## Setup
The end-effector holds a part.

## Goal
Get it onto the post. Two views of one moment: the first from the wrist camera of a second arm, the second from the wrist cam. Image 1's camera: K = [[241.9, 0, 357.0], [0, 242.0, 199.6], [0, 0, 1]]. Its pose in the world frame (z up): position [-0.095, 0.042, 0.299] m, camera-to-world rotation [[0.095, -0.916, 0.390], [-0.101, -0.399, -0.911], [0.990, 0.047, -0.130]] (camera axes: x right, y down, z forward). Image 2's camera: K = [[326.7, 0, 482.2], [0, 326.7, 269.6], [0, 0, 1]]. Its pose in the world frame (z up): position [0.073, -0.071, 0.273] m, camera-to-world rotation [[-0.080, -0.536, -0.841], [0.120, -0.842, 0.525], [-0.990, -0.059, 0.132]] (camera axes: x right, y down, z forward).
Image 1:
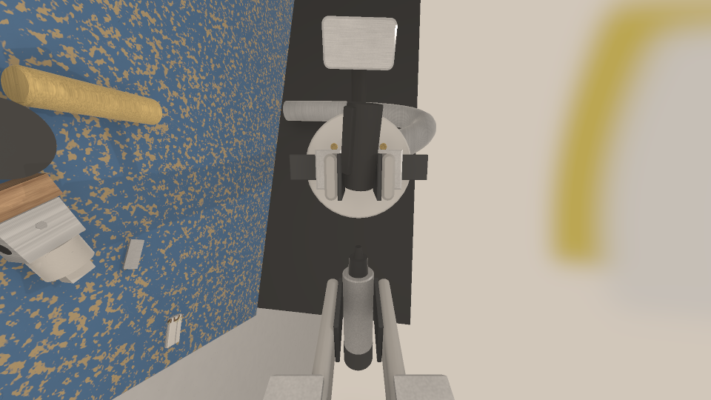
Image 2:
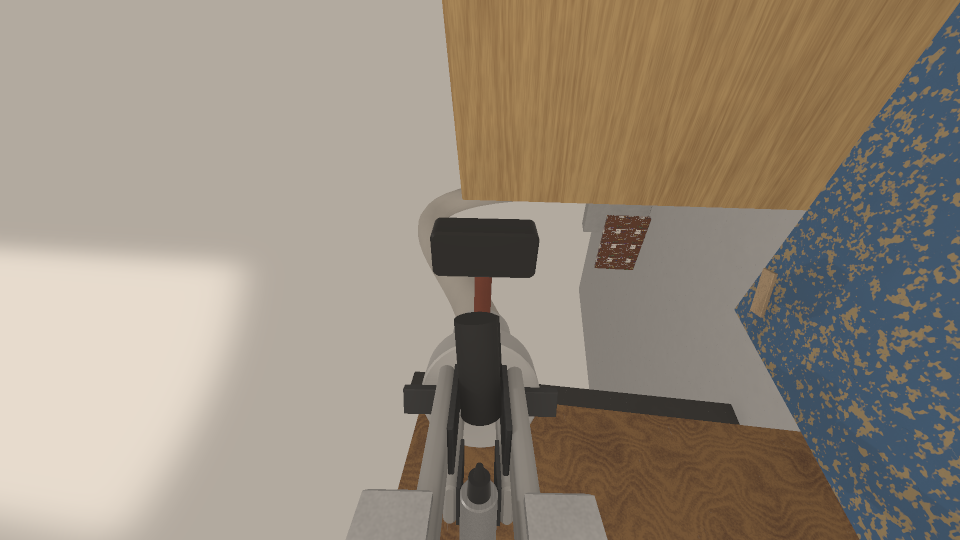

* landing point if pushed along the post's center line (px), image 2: (479, 476)
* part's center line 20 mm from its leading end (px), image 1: (362, 139)

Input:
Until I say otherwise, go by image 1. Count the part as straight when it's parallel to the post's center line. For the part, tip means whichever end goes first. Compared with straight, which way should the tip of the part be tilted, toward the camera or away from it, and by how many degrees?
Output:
Toward the camera, 8°
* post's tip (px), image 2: (479, 465)
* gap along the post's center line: 28.0 mm

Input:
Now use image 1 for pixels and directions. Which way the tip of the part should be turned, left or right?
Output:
It should be turned to the right.

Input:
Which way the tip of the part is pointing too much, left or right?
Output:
It points too much to the left.

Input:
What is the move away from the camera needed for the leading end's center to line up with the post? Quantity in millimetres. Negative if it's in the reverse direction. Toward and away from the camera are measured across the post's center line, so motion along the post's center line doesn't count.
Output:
-4.4

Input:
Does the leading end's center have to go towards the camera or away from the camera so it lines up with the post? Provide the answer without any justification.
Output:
towards
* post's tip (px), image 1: (358, 246)

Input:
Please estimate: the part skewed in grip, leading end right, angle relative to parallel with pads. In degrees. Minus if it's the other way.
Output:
-5
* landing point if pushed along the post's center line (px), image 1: (358, 242)
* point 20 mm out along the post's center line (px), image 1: (358, 205)
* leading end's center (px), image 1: (358, 185)
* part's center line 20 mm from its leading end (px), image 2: (478, 358)
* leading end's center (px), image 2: (481, 413)

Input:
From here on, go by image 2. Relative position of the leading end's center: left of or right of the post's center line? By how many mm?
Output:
0.1 mm right

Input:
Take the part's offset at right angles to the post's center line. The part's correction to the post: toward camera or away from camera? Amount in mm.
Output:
Away from camera, 4.4 mm.

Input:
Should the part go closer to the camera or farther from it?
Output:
Farther
